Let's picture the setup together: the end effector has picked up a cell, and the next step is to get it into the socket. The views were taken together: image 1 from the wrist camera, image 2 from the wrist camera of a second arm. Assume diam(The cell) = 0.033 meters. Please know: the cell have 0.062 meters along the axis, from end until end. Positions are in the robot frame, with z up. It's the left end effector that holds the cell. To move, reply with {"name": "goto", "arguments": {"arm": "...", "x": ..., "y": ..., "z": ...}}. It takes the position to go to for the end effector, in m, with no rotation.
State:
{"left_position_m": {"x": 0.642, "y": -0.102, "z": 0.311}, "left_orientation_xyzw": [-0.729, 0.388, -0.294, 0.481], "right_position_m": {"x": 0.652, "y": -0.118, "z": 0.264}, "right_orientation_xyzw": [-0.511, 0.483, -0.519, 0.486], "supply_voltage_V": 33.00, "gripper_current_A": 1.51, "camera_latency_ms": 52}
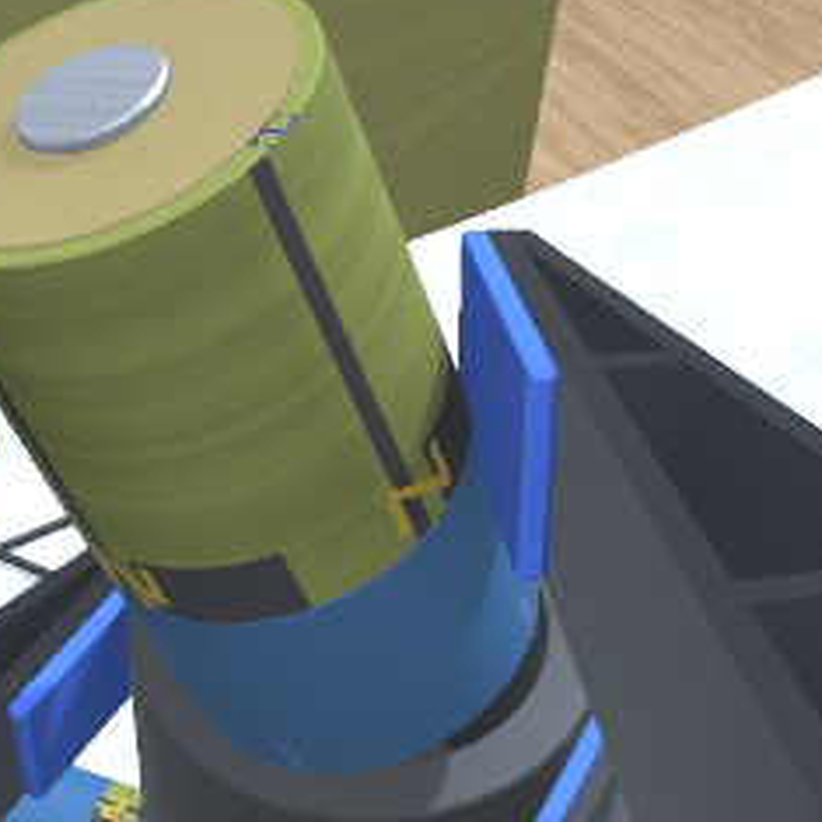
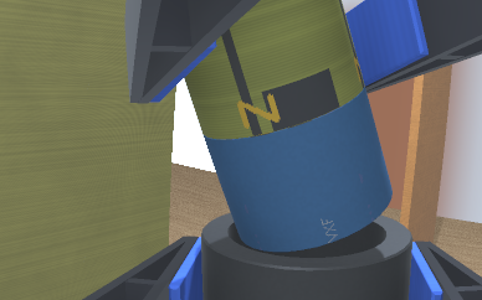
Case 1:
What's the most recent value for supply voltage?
33.00 V
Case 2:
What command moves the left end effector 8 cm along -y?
{"name": "goto", "arguments": {"arm": "left", "x": 0.642, "y": -0.182, "z": 0.311}}
